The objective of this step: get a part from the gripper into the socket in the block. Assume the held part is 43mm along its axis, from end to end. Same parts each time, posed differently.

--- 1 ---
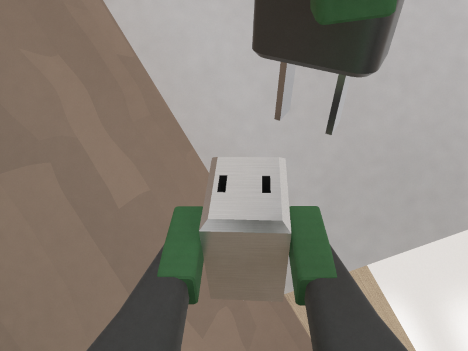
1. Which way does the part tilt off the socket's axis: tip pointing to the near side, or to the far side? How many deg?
Near side, 3 degrees
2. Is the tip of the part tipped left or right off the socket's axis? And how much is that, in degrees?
Left, 3 degrees

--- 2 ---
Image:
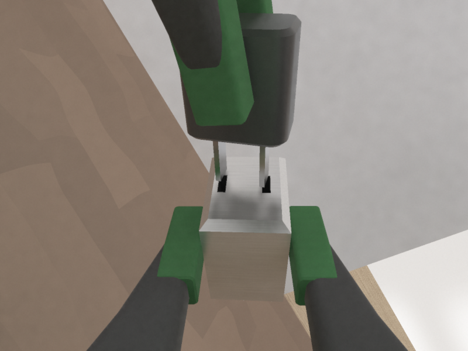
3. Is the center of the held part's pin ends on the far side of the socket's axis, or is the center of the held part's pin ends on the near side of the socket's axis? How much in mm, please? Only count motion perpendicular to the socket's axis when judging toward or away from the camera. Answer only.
Far side, 1.7 mm
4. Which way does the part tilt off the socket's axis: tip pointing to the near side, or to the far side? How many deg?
Near side, 6 degrees
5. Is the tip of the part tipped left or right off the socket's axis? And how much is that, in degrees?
0 degrees

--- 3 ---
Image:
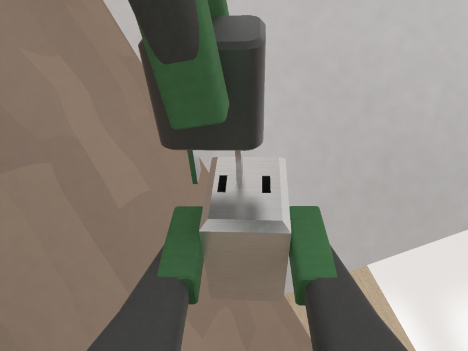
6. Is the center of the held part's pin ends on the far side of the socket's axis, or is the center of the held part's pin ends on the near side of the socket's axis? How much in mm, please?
Far side, 3.0 mm
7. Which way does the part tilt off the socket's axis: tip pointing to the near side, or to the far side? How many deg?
0 degrees
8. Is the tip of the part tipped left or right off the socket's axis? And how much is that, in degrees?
0 degrees

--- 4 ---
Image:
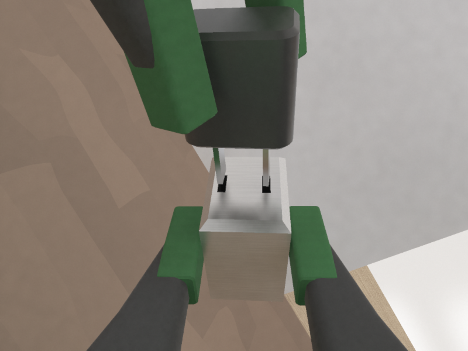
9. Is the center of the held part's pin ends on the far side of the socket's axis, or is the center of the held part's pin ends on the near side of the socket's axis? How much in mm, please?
Near side, 0.4 mm
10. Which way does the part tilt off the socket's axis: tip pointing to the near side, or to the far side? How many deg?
Near side, 1 degree
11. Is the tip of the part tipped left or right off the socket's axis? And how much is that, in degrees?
Right, 2 degrees

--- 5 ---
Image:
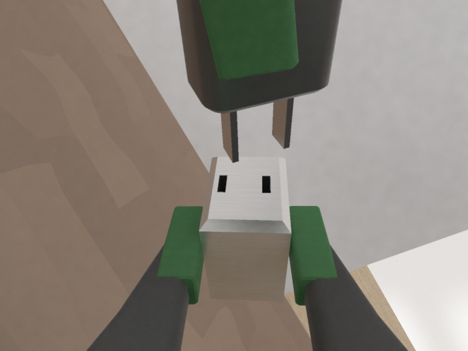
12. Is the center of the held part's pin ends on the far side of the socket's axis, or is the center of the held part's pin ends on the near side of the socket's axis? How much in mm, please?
Near side, 7.2 mm
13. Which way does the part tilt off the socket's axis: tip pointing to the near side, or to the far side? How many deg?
0 degrees
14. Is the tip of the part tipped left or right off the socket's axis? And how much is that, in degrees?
0 degrees

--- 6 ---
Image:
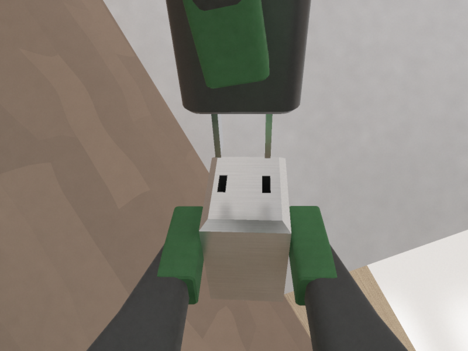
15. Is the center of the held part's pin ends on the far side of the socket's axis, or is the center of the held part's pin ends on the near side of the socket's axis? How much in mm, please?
0.0 mm
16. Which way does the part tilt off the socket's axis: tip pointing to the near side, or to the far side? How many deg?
0 degrees
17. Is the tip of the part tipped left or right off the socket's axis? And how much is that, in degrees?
0 degrees

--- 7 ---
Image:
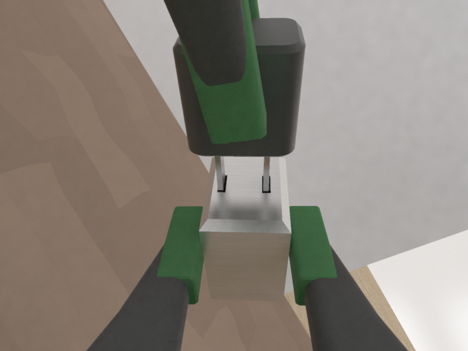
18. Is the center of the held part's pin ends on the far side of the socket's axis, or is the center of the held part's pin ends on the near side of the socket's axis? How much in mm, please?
Near side, 0.1 mm
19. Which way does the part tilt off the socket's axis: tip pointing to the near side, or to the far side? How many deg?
0 degrees
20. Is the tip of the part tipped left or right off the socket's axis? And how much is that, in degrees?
0 degrees

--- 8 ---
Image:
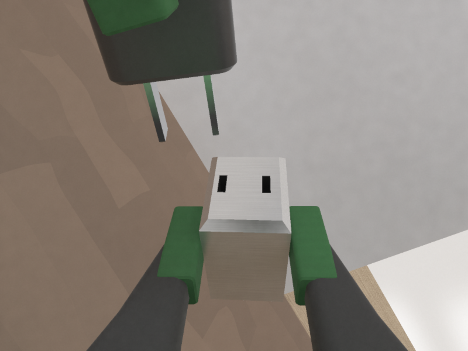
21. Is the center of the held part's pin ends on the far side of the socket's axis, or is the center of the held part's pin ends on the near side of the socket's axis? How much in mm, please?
Near side, 1.7 mm
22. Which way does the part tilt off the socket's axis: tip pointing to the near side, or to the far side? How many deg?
Near side, 6 degrees
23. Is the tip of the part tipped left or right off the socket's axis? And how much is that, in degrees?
Right, 3 degrees
